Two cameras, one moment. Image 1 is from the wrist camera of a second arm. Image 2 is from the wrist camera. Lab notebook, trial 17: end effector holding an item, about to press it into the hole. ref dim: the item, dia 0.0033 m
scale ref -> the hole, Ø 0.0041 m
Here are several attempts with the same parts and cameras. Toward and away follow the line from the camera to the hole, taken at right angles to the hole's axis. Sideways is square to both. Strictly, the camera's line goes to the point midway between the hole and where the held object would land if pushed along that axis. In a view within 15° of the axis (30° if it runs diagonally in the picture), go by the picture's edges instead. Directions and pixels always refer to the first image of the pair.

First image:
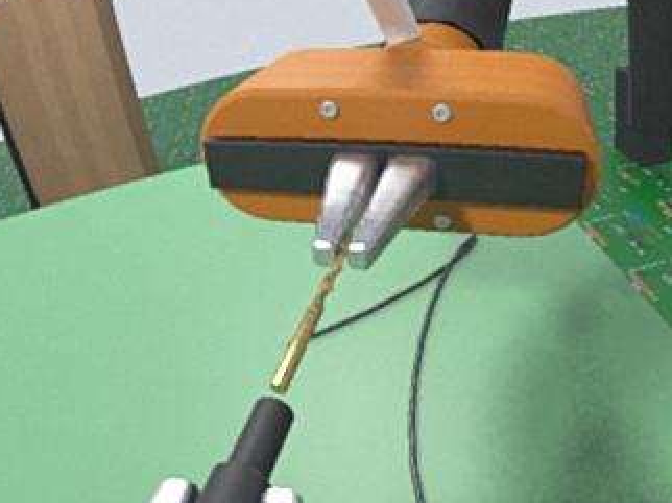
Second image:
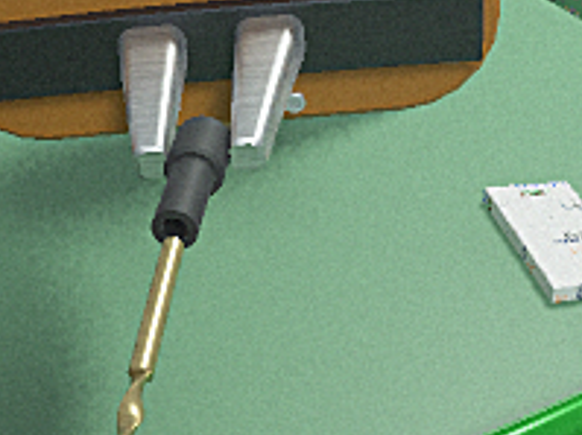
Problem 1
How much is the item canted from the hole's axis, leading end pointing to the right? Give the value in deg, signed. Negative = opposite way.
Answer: 0

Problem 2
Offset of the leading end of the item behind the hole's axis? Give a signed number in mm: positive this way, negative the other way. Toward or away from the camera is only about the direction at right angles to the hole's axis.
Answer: -0.3
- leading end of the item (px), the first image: [277, 389]

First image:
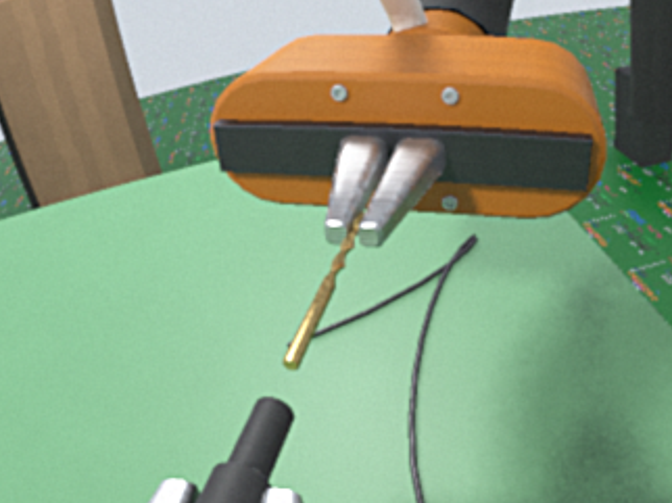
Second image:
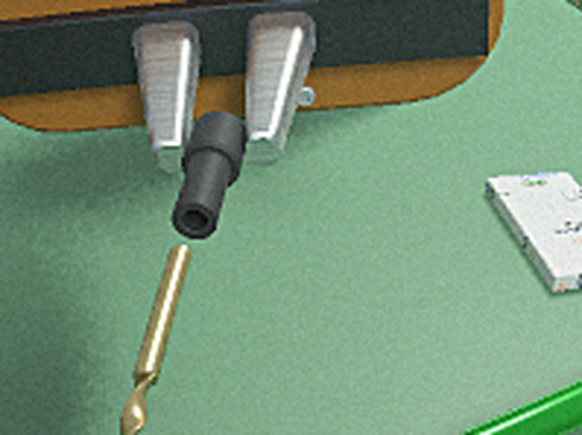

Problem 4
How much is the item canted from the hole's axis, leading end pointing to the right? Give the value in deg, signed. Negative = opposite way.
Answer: 0

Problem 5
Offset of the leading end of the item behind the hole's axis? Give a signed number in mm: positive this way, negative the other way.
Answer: -1.6
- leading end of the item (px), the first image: [290, 365]
